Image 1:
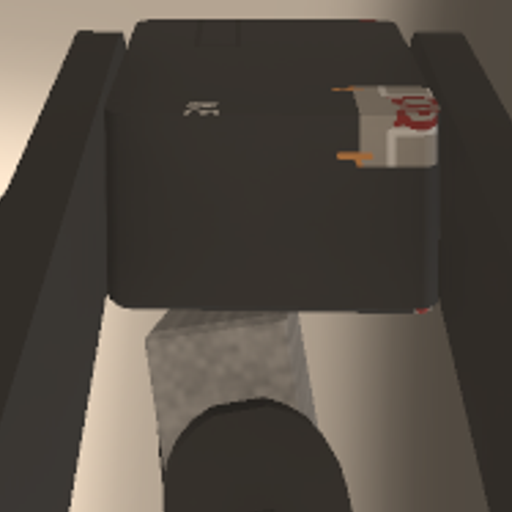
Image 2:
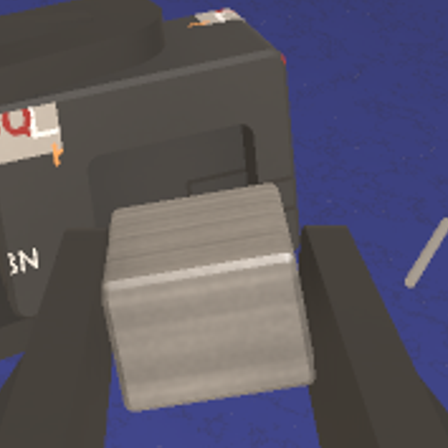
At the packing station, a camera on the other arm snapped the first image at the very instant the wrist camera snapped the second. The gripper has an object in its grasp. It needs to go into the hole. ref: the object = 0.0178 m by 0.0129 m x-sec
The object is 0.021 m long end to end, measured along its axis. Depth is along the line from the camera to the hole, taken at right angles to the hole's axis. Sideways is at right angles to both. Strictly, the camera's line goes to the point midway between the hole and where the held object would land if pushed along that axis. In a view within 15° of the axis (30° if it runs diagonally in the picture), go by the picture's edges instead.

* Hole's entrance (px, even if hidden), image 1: (248, 221)
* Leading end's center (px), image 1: (222, 308)
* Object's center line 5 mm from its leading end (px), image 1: (231, 363)
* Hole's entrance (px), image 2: (176, 197)
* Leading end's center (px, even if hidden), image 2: (203, 251)
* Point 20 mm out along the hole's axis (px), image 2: (235, 284)
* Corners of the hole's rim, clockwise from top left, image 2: (85, 158), (252, 121), (263, 233), (102, 271)
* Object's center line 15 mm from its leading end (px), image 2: (207, 307)
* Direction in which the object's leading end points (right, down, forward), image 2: [0.07, -0.20, 0.98]
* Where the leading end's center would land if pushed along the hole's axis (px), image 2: (180, 215)
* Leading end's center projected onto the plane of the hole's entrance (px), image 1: (221, 220)
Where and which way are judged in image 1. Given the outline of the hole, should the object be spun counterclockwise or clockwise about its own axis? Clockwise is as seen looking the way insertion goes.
Clockwise
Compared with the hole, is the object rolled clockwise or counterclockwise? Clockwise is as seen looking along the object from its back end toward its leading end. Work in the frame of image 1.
Counterclockwise
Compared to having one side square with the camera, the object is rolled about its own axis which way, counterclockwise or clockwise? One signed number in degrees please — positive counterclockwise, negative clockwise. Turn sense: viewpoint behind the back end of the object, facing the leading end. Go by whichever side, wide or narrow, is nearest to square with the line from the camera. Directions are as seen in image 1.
7.0
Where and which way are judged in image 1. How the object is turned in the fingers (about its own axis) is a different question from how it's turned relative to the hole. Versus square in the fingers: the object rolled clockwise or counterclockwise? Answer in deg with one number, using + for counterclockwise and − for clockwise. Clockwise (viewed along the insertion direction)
9.4
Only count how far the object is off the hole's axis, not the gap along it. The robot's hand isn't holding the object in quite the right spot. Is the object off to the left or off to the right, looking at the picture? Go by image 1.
It's off to the left.
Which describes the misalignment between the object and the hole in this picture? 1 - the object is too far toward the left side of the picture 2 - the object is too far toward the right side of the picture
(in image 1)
1
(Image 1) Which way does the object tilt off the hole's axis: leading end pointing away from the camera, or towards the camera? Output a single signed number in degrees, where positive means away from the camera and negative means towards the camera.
15.7
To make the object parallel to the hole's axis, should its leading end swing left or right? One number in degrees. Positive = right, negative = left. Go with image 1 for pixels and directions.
9.4
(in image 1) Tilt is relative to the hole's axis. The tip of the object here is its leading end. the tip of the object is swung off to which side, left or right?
left
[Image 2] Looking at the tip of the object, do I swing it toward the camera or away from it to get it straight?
Toward
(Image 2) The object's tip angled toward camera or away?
away
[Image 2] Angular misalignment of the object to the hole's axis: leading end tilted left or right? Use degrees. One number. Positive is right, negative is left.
10.3
